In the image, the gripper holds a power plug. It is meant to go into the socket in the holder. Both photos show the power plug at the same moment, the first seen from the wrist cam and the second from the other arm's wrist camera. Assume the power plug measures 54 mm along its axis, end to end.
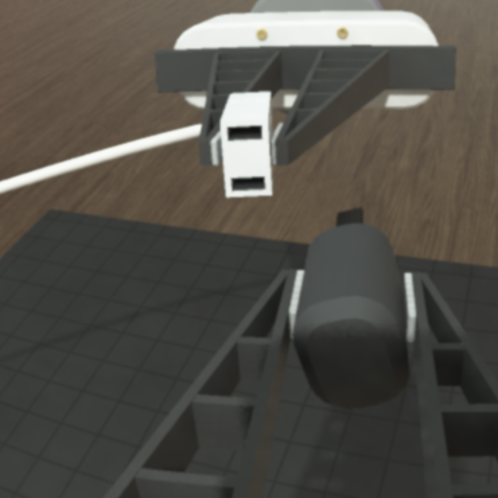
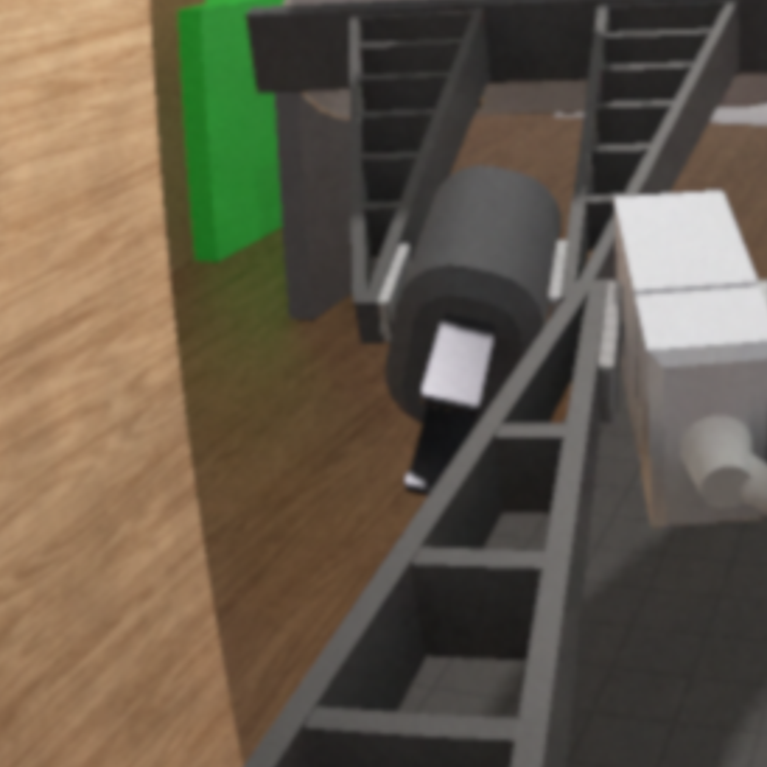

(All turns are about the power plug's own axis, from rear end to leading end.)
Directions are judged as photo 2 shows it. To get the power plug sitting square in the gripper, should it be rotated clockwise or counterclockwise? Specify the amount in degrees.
16° counterclockwise
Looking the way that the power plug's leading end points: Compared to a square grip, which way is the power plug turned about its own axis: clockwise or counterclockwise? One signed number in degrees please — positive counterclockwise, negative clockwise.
16
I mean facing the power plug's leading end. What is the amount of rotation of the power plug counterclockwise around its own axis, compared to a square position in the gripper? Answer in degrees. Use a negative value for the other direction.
-16
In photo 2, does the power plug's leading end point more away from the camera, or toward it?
toward
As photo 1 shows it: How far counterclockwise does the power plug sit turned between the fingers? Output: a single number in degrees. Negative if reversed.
16
